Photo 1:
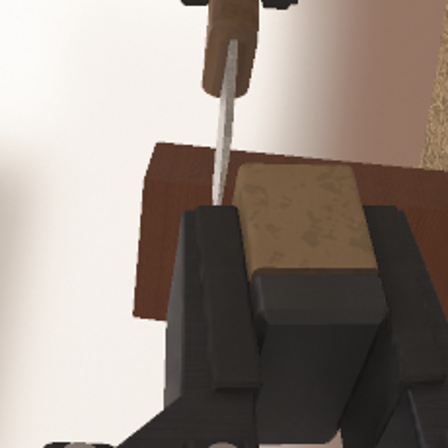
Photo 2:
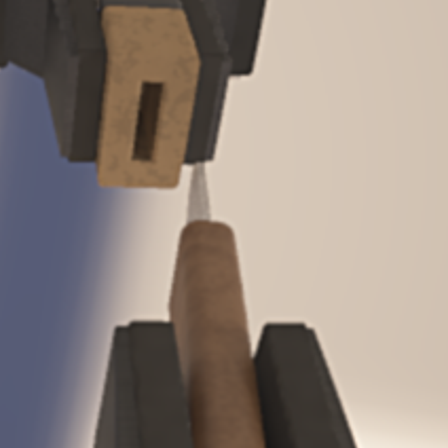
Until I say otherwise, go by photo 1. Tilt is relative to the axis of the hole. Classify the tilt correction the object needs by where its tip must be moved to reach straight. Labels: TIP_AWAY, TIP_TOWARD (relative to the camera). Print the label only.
TIP_TOWARD
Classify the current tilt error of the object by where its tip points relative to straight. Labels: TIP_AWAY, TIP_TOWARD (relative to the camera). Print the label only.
TIP_AWAY
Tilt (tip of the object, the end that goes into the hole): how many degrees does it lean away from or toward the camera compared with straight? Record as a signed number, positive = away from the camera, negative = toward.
8°
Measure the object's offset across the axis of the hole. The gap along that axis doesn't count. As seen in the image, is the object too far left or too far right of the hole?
Too far left
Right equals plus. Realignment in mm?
8.7 mm
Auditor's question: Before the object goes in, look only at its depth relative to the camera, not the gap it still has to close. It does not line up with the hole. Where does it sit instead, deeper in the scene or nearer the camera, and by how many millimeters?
Deeper in the scene, 2.6 mm
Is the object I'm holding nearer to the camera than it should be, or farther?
It's farther than it should be.
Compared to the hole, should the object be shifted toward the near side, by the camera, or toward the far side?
Toward the near side, 2.6 mm.
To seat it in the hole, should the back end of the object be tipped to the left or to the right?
left
